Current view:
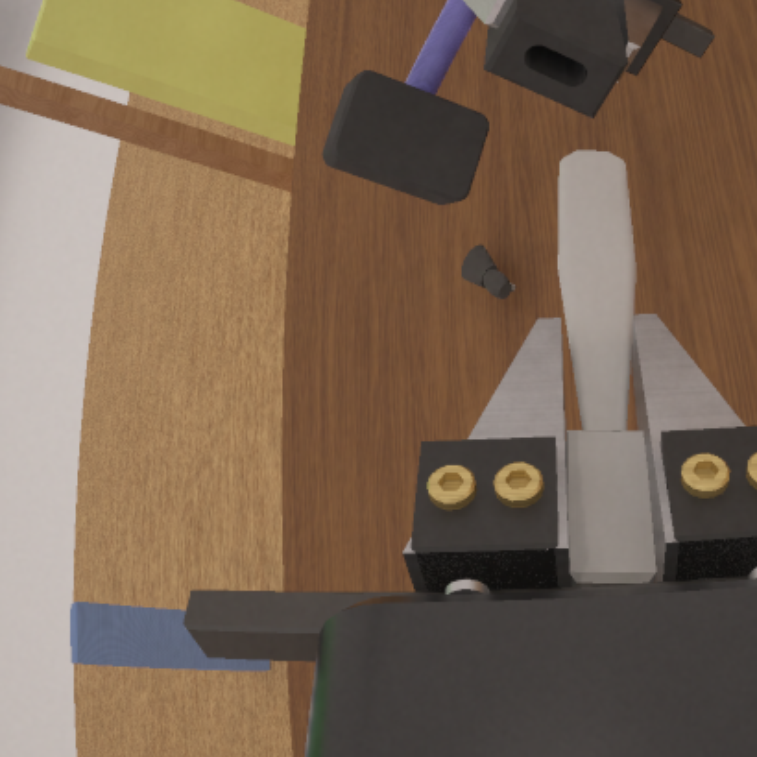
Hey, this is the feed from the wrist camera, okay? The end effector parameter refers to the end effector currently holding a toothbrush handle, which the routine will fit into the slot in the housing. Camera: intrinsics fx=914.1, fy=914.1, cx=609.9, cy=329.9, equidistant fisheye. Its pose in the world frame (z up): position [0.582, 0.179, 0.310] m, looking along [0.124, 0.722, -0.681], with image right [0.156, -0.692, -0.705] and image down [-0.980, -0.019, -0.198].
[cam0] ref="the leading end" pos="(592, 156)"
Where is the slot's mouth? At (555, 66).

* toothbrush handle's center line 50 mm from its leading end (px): (599, 309)
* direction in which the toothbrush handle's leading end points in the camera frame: [-0.04, -0.66, 0.75]
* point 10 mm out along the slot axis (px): (556, 84)
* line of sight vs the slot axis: 24 degrees
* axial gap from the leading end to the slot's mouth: 29 mm
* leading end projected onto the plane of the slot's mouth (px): (584, 95)
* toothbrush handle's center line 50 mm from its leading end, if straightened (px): (610, 306)
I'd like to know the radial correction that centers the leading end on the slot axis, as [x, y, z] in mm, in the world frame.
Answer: [3.9, 0.6, 9.6]
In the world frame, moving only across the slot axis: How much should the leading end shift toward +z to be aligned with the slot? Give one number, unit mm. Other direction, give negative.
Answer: 10
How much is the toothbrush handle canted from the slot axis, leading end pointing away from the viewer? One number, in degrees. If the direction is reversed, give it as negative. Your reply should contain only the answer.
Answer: 0
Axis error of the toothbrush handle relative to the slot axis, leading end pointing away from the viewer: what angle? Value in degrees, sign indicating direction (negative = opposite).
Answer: 0
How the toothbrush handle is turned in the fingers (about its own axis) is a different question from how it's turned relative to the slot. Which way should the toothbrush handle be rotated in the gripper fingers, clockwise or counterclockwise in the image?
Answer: Counterclockwise
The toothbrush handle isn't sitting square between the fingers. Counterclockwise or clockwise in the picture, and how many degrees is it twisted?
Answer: Clockwise, 4°
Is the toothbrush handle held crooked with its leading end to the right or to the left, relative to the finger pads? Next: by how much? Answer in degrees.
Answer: right, 1 degree
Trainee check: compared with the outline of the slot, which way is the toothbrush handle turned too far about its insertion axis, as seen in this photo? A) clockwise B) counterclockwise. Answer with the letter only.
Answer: B
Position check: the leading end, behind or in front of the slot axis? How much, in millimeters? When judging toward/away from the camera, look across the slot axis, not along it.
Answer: behind, 8 mm
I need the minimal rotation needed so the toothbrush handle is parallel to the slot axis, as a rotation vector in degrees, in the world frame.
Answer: [1, -1, 2]
